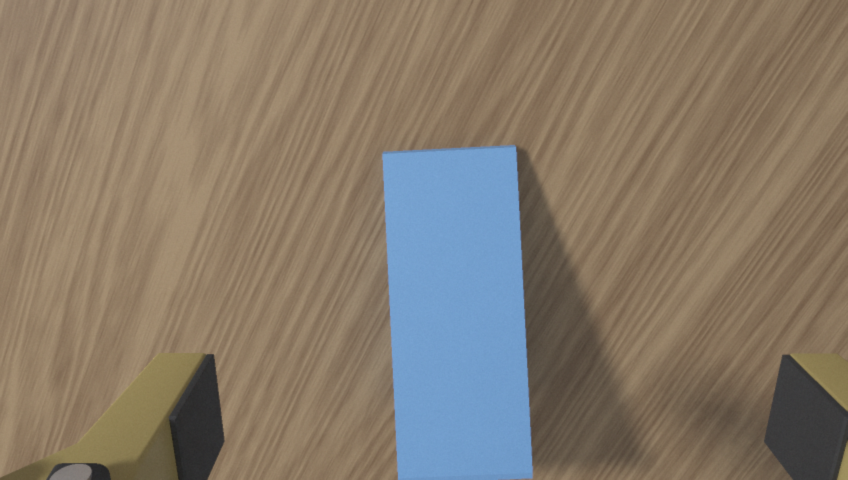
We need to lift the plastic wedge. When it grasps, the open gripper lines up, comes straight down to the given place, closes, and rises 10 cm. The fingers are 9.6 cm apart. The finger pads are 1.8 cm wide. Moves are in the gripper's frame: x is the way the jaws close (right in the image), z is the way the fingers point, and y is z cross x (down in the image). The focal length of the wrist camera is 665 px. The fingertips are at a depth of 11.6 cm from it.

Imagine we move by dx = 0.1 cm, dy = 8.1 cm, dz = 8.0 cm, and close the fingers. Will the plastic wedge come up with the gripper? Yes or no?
No

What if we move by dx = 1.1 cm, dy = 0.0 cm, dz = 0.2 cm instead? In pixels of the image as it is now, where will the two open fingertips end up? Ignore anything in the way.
(282, 393) and (827, 393)
